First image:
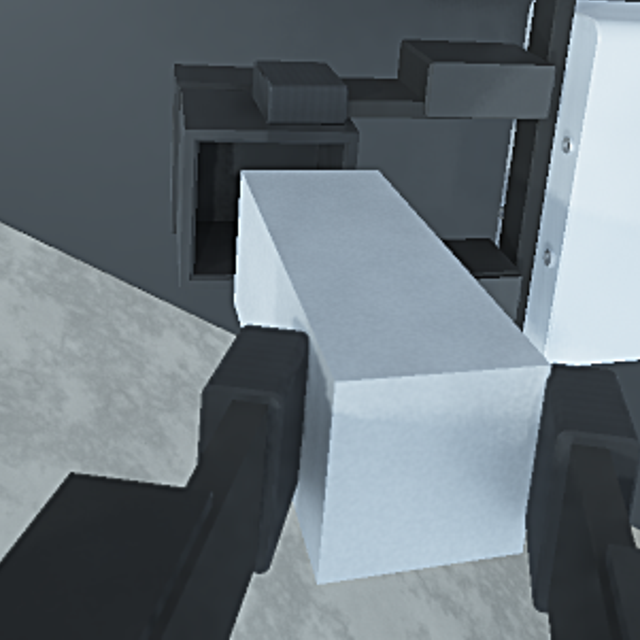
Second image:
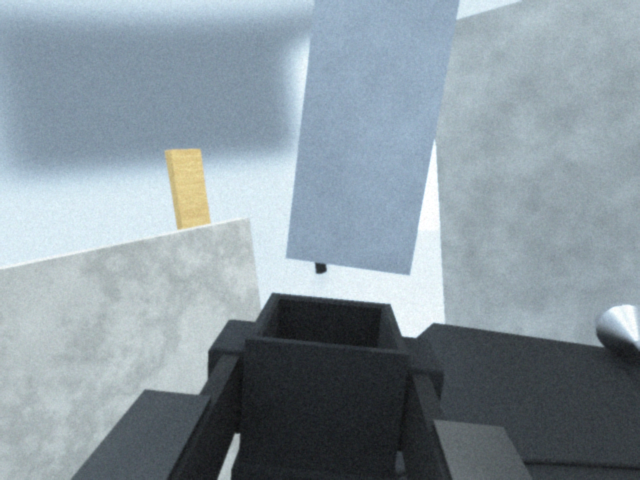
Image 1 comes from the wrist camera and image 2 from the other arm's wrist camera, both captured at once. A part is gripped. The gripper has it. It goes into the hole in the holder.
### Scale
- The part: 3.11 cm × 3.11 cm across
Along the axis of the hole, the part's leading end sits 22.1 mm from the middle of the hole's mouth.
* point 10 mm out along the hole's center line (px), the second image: (331, 286)
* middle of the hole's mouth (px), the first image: (269, 211)
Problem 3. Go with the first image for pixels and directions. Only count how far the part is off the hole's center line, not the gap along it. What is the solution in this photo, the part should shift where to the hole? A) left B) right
A
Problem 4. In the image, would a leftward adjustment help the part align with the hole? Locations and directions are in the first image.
Yes
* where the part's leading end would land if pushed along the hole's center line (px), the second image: (340, 326)
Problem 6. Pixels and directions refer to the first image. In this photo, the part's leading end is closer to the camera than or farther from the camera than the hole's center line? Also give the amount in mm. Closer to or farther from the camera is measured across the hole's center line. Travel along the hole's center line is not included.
1.4 mm closer
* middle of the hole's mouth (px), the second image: (329, 318)
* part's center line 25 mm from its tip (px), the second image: (360, 163)
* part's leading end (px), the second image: (347, 252)
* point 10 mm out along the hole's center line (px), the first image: (274, 228)
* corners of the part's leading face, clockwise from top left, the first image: (241, 170), (378, 170), (366, 295), (233, 301)
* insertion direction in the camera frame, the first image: [-0.26, -0.31, 0.91]
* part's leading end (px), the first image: (306, 235)
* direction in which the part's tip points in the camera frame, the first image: [-0.31, -0.27, 0.91]
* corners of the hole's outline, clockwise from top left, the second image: (279, 296), (381, 305), (394, 348), (260, 335)
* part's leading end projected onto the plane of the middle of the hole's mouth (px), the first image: (293, 198)
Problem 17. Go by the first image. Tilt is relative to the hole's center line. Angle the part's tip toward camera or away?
toward
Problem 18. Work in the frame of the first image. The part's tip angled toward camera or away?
away
